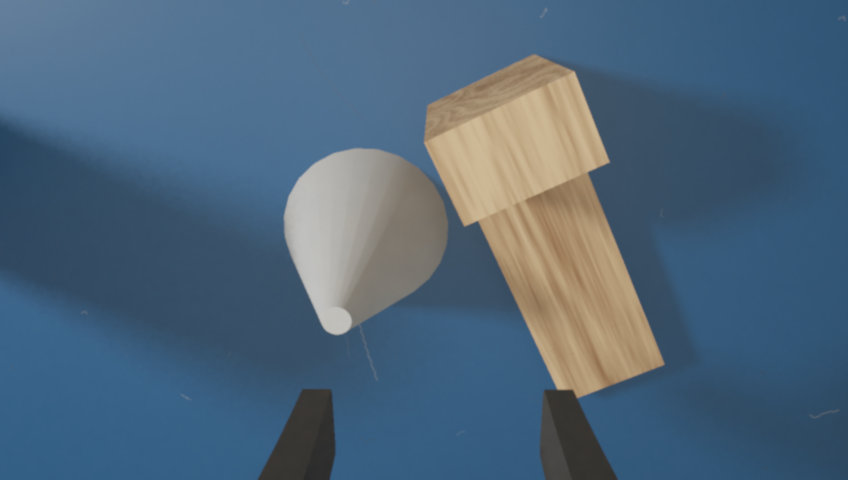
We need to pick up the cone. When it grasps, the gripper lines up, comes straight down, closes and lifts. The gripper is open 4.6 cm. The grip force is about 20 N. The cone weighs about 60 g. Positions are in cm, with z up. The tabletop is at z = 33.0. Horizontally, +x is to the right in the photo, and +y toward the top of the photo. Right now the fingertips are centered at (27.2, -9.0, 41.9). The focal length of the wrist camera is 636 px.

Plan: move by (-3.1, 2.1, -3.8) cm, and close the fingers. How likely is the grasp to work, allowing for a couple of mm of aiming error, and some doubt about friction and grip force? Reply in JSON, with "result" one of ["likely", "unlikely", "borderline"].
{"result": "likely"}
